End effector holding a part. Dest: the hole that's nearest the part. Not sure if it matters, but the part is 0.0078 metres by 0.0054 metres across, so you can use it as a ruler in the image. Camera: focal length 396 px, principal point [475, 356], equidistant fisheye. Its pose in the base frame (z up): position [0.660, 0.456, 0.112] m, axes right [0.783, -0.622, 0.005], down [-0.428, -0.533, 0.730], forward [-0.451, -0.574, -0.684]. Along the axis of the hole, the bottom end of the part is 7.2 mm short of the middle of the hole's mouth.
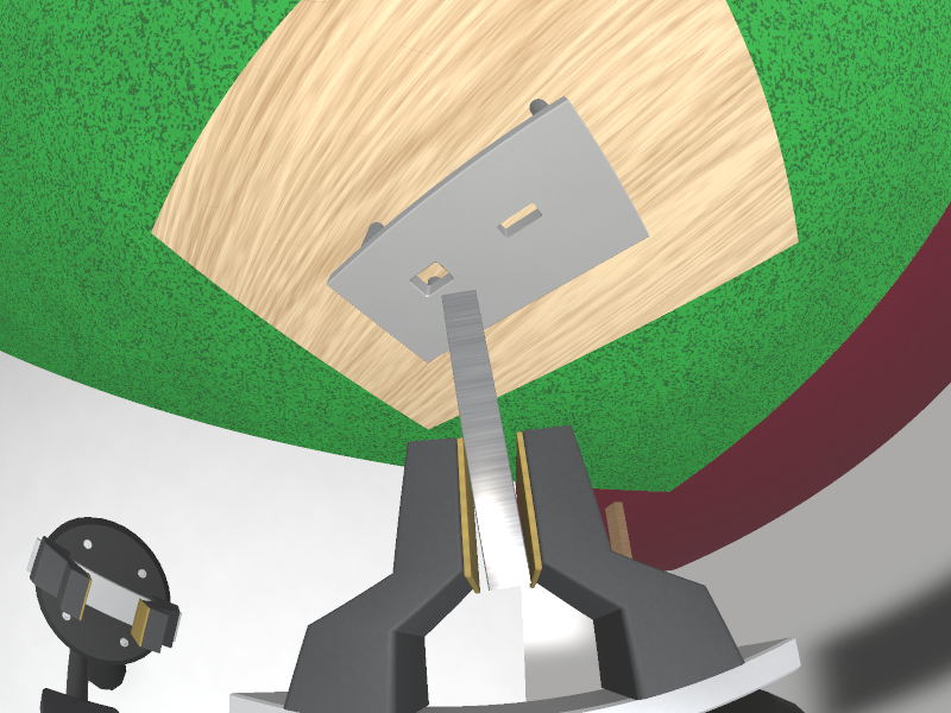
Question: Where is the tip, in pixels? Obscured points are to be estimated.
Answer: [459, 299]
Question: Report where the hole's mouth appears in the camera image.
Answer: [431, 280]
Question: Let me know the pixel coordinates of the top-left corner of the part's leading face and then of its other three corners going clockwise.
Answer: [441, 295], [475, 289], [476, 302], [444, 308]
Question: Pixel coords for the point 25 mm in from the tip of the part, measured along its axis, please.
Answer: [477, 402]
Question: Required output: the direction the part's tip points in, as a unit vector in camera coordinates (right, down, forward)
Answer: [-0.16, -0.89, 0.42]
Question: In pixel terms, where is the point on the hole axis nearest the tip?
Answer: [429, 298]
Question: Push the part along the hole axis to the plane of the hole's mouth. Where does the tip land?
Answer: [460, 280]
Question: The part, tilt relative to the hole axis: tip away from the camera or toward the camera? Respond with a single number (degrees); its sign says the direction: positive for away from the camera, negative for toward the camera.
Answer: -17
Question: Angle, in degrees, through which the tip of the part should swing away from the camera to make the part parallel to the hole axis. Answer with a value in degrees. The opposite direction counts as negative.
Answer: 17
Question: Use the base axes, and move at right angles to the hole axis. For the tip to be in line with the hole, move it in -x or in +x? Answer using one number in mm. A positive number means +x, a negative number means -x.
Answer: -5
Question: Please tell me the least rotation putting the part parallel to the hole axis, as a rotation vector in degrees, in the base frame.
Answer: [-20, 4, 0]
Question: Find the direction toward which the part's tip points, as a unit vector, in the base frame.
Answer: [0.07, 0.33, -0.94]
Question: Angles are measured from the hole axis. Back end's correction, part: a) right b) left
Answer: b
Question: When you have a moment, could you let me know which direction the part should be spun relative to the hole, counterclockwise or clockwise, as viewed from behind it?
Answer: Counterclockwise
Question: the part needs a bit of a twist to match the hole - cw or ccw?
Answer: ccw
